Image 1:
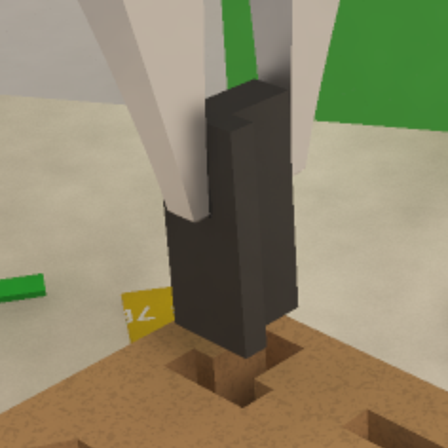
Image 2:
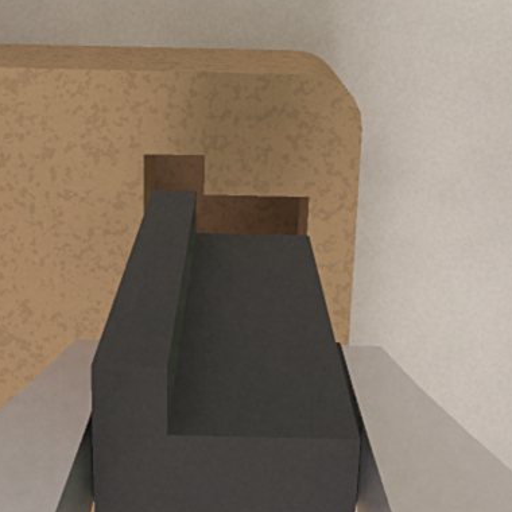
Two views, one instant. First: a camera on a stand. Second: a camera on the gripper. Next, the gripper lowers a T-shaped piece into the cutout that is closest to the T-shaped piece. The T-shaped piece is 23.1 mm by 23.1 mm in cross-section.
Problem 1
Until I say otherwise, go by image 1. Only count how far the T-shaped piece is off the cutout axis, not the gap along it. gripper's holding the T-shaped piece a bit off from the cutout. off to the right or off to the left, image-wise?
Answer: to the right
